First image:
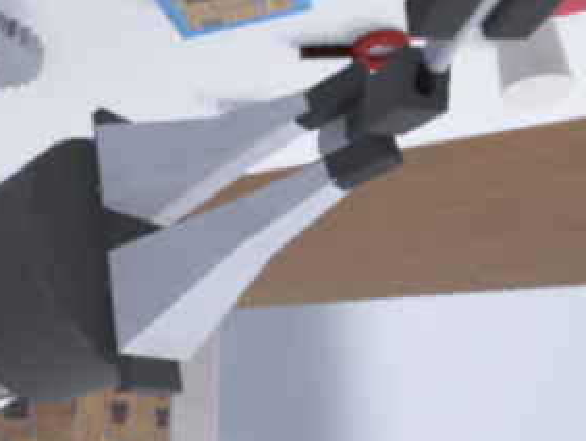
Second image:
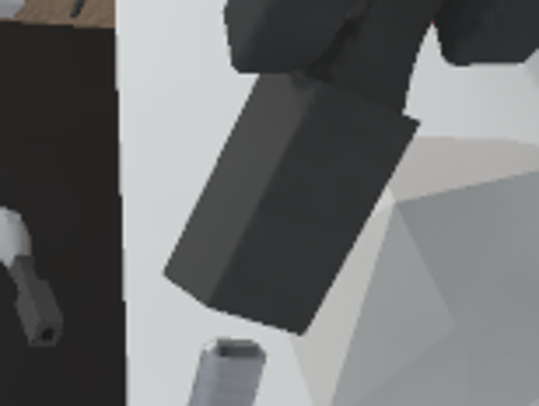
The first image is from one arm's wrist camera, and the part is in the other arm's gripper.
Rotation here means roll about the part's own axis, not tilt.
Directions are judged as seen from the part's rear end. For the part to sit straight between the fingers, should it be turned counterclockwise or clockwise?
Clockwise

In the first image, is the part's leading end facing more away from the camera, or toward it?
Toward

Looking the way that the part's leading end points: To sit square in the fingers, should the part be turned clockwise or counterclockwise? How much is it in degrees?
15 degrees clockwise

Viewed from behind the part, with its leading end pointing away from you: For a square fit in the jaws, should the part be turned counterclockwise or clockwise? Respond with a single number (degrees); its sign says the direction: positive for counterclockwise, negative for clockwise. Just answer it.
-15
